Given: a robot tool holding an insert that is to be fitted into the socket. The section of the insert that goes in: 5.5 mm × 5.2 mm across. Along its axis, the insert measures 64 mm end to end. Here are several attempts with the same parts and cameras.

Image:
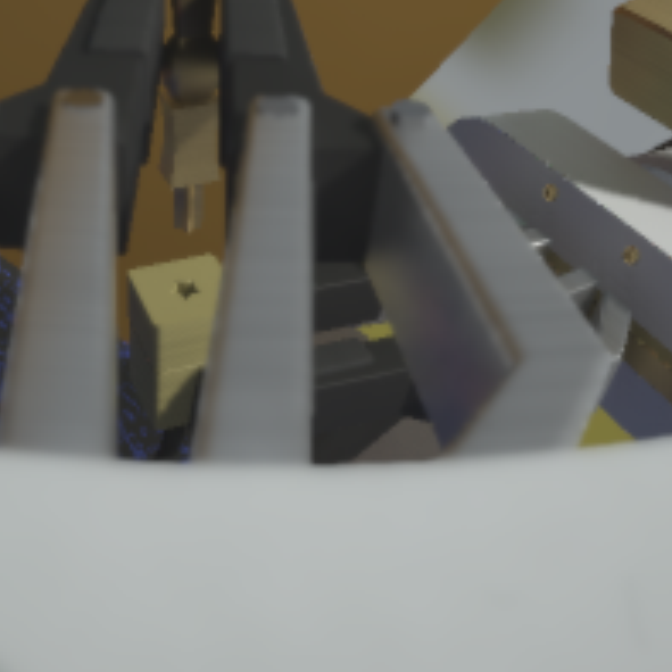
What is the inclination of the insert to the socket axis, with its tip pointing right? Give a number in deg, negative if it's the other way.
0
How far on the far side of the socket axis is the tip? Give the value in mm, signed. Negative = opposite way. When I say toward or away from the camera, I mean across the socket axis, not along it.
0
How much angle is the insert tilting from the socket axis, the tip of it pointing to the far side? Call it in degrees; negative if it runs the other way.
0
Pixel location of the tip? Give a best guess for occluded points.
(187, 225)
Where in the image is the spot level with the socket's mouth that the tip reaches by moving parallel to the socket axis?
(185, 288)
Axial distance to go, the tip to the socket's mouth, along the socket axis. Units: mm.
16 mm

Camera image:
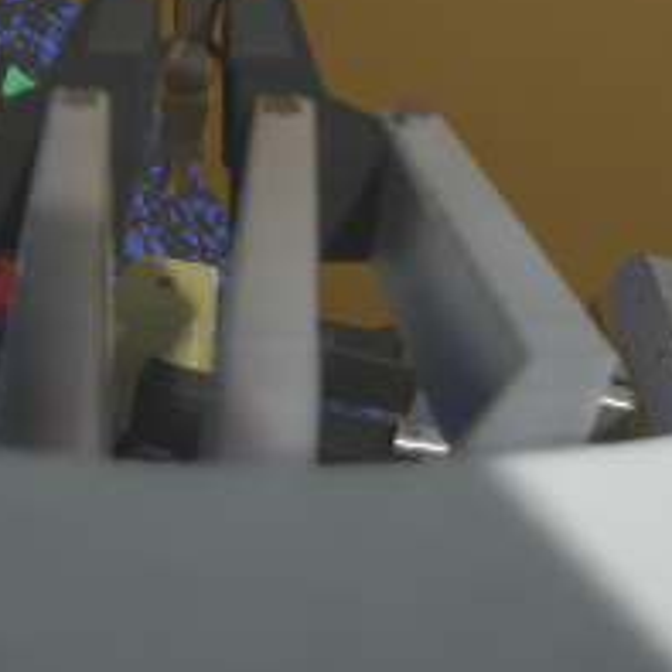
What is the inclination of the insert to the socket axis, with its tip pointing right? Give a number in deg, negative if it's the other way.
-3
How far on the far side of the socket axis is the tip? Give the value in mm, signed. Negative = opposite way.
1
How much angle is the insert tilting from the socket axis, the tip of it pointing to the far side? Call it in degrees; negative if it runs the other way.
21
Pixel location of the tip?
(174, 185)
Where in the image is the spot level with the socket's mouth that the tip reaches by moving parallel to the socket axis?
(170, 279)
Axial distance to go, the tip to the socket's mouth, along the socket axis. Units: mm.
23 mm

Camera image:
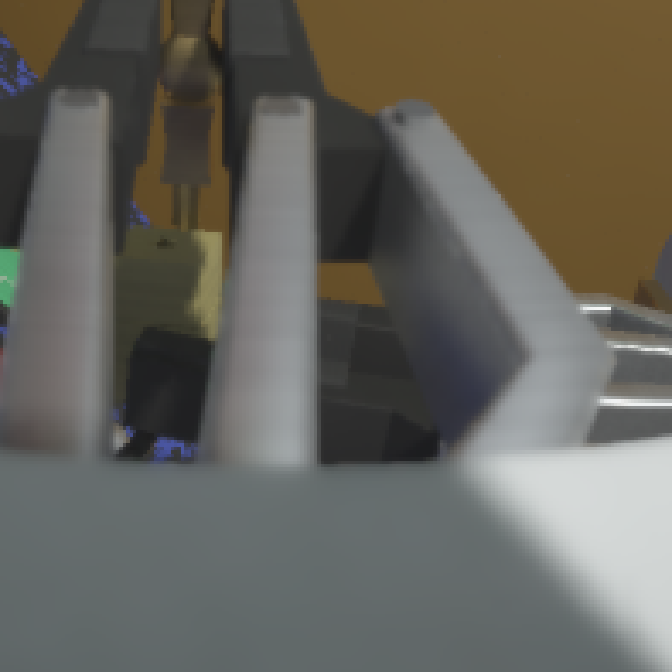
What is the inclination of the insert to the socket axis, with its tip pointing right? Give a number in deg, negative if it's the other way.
-1
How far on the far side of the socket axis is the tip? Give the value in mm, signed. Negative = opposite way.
2
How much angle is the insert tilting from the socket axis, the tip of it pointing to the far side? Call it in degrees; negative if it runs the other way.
17
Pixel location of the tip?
(186, 225)
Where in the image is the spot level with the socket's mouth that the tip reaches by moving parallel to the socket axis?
(186, 240)
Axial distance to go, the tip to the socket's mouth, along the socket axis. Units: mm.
3 mm

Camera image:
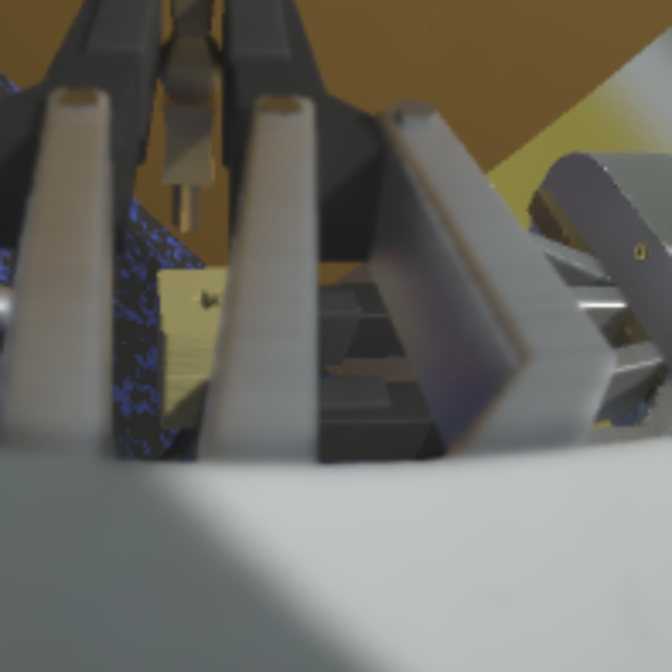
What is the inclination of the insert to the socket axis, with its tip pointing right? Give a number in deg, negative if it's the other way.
1
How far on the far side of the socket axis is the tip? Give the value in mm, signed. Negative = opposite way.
3
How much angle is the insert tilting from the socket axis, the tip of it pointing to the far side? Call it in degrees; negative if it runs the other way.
-4
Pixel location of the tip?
(186, 225)
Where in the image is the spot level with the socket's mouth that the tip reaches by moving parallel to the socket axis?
(183, 288)
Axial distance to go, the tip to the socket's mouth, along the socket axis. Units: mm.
17 mm

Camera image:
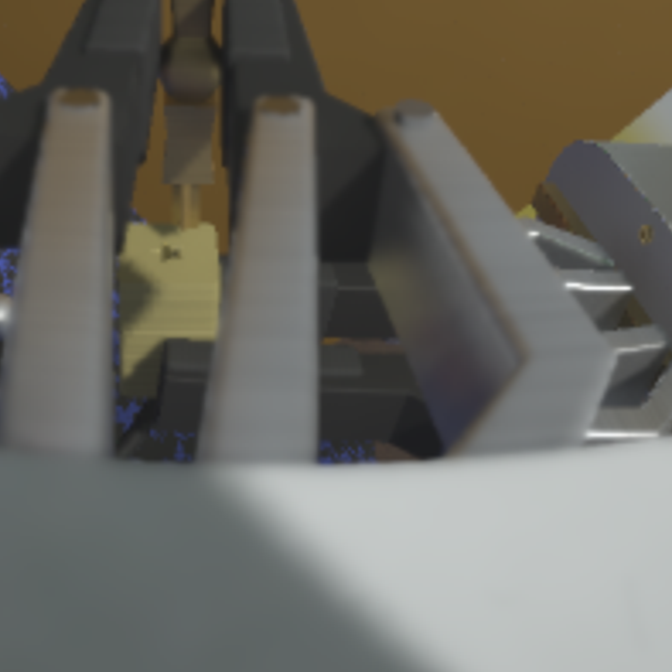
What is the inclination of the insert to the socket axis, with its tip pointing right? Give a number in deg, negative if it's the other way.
0
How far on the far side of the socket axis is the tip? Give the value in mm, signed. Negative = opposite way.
3
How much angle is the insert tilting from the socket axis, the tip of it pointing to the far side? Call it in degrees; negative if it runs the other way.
1
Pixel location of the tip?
(186, 224)
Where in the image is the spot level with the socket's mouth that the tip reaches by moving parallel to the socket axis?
(185, 242)
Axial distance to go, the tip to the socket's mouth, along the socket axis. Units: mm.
4 mm

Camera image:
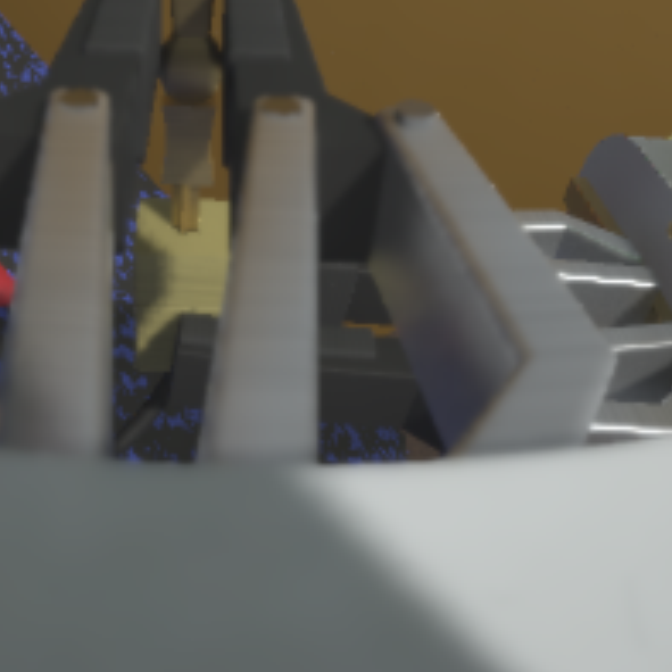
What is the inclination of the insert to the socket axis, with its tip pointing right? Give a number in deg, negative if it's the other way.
0
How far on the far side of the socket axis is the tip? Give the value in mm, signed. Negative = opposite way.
0
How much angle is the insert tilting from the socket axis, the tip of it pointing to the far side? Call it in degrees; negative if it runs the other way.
0
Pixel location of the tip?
(186, 225)
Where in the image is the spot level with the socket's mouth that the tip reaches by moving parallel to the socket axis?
(186, 226)
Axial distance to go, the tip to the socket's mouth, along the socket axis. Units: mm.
0 mm

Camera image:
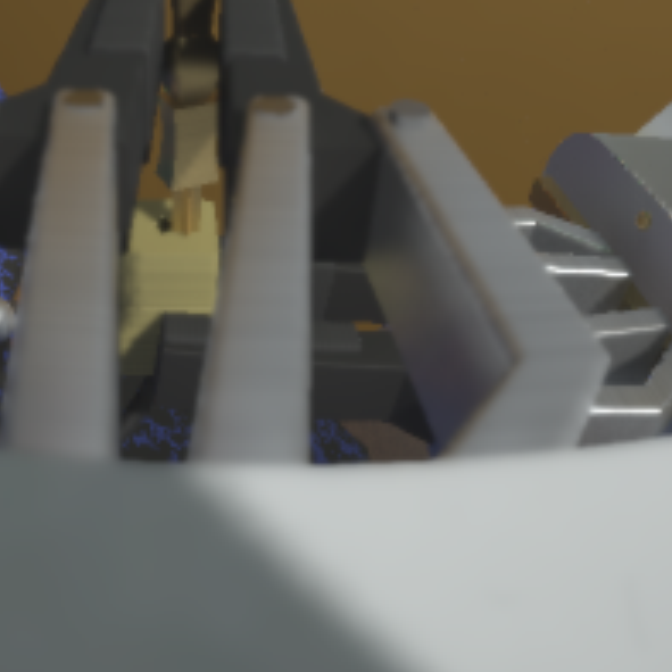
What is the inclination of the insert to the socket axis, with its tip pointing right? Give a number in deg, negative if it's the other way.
0
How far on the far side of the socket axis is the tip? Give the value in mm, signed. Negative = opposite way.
-1
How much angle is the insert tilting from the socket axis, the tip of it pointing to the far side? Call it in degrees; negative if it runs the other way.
0
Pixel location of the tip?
(185, 229)
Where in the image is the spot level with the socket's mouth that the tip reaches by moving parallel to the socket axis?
(185, 229)
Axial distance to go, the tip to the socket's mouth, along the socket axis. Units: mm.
0 mm

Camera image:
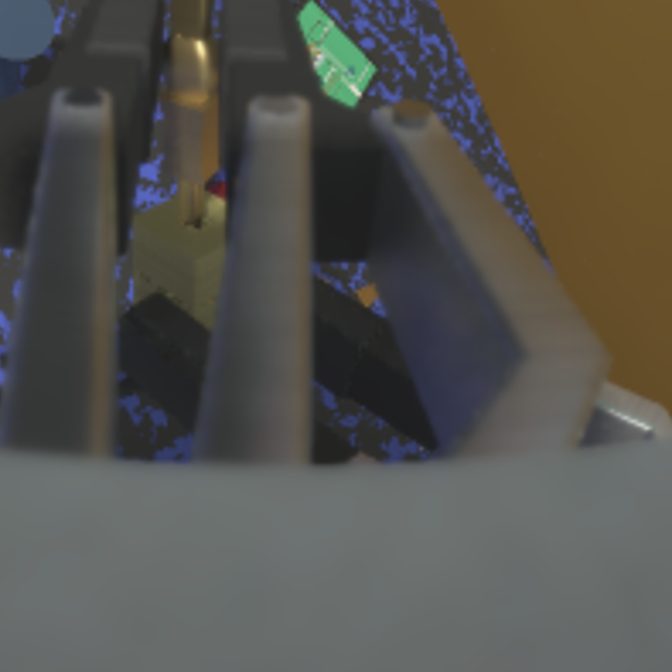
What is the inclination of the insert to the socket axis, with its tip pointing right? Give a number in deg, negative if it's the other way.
1
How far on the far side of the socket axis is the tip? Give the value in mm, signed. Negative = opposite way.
-4
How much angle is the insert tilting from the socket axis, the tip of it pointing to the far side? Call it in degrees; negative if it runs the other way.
5
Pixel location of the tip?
(190, 215)
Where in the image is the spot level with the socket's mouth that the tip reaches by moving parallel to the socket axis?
(189, 231)
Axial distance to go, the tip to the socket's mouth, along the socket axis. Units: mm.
4 mm
